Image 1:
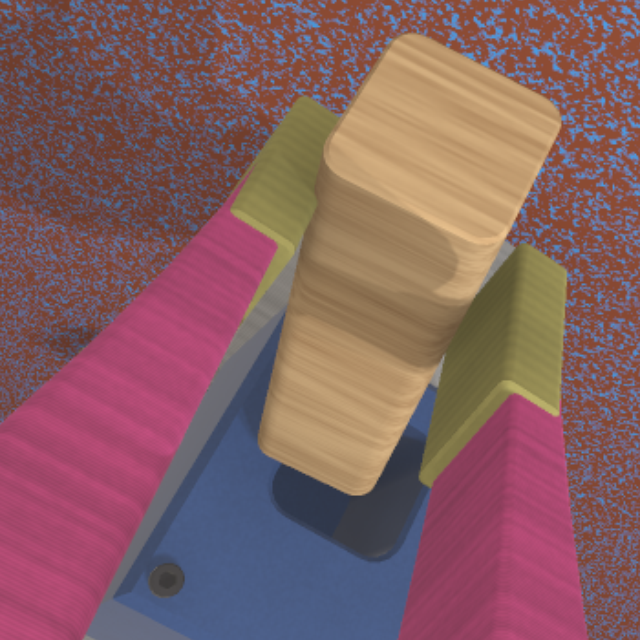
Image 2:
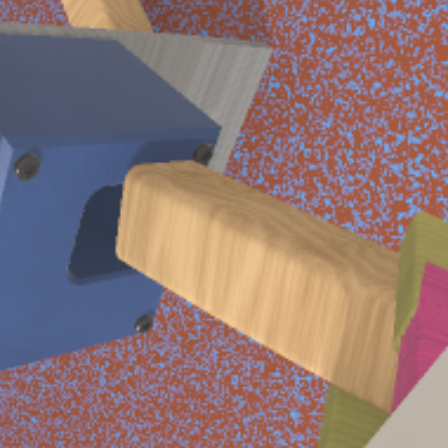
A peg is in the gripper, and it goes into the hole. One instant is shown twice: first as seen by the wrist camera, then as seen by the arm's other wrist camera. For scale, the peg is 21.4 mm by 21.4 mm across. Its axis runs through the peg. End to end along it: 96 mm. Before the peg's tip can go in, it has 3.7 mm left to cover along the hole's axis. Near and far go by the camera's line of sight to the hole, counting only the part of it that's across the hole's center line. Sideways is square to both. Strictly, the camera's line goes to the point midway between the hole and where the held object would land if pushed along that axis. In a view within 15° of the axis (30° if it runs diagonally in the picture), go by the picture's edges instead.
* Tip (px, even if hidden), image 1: (337,421)
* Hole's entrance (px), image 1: (358,469)
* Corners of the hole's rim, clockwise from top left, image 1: (331,375), (445,443), (386,566), (263,497)
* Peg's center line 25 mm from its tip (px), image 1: (357,369)
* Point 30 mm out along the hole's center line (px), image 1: (425,434)
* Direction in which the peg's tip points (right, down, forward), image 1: [-0.32, 0.47, 0.82]
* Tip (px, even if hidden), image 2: (156,209)
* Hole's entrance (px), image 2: (122,232)
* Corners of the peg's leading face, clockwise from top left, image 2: (126,167), (197,161), (183,246), (114,259)
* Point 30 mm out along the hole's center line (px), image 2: (206,315)
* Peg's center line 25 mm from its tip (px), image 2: (235,250)
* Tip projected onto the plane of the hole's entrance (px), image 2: (147,199)
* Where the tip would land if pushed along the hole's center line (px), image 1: (330,425)
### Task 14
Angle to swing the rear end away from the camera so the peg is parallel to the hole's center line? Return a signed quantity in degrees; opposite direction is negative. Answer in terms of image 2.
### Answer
9
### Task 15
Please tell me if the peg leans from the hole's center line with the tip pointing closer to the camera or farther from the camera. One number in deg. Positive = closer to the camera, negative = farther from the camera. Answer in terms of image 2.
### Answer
-9
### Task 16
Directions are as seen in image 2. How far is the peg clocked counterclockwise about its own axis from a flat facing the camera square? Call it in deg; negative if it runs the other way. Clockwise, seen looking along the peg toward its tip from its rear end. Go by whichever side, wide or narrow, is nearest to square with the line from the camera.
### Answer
26
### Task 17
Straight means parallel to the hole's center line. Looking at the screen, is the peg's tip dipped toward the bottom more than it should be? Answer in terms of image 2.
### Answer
Yes
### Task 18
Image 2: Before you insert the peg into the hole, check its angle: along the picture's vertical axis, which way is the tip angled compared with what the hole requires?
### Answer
Down
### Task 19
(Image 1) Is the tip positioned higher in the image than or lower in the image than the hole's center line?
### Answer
Higher
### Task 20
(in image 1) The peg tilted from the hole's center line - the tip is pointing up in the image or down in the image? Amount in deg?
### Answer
12° down
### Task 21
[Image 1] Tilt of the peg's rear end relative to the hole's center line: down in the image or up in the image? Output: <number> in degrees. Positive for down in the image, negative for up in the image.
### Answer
-12
